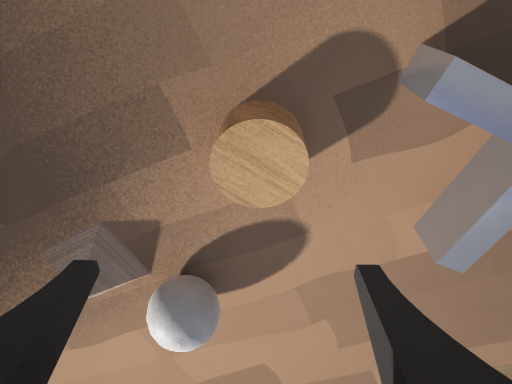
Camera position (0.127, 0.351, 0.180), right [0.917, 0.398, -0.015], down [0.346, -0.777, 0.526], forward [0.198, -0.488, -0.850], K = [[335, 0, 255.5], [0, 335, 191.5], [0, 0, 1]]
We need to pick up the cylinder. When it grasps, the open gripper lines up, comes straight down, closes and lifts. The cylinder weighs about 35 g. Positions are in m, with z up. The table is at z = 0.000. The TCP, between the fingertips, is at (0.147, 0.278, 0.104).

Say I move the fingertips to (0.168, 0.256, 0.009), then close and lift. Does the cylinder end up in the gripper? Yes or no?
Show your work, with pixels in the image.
Open fingertips: (193, 187) and (327, 189)
Their height above the table: 0.009 m
Way in: clear.
The fingers overlap it by 0.020 m from their tips.
They meet a corner or a slope.
That's too steep for friction to hold.
Answer: No
